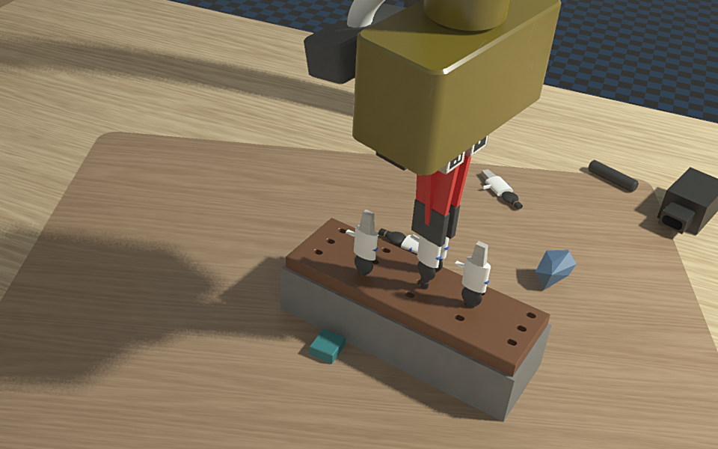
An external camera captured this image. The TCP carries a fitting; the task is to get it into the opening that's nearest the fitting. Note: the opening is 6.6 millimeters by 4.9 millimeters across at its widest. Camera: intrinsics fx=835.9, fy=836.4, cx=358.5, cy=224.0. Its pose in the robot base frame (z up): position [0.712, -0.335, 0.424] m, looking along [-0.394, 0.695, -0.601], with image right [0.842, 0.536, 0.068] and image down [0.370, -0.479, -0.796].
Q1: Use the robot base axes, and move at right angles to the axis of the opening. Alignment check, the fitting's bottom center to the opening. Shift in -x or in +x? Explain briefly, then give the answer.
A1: Move right ≈ -2.4 mm, along [0.92, 0.40, 0.00]
Move away from the camera ≈ 4.0 mm, along [-0.40, 0.92, 0.00]
x: -2.4 × 0.92 + 4.0 × -0.4 = -3.8 mm
=> -x
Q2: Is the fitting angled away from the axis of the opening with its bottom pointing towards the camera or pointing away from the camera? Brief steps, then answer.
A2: Bottom at x=424, y=286
30 mm back along its center line: x=428, y=254
If it were straight, that would be at x=429, y=252
The difference has a component of 2.0 px towards the camera
At about 0.94 px/mm, that's 2.0 / 0.94 = 2.1 mm
Its rear end leans asin(2.1 / 30) = 4° that way, so its bottom points away from the camera
=> away
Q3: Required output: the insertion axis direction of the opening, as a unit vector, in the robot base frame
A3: [0.00, 0.00, -1.00]
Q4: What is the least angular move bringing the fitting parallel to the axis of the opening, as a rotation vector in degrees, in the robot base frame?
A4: [-4, -1, 0]
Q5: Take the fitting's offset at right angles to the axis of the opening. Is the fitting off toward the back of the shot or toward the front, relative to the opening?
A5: Toward the front
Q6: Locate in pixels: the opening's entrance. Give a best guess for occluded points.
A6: x=421, y=282
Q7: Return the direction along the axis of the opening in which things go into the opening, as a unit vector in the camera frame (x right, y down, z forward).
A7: [-0.07, 0.80, 0.60]
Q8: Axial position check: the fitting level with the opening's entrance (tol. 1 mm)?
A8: yes
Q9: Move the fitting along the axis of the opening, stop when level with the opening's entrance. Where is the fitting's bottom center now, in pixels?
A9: x=423, y=286
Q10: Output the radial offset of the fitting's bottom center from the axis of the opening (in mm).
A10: 4.7 mm
